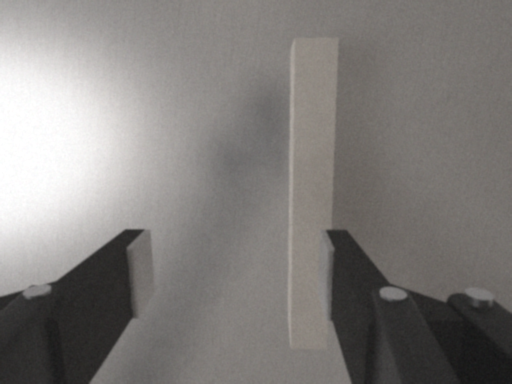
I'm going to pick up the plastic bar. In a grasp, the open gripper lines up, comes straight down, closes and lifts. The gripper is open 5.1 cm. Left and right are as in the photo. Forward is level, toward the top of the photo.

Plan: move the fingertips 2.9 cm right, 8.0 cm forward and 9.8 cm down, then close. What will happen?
It's held firmly, and lifts cleanly.

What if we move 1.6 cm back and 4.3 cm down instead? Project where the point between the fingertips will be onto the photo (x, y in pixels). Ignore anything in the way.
(244, 255)

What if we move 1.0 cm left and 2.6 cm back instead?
(205, 336)

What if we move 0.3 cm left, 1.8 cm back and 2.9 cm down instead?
(233, 273)

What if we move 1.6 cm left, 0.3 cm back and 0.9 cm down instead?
(189, 257)

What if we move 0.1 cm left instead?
(232, 261)

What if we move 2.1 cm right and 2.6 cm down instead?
(297, 234)

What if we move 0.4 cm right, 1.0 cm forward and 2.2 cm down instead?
(250, 211)
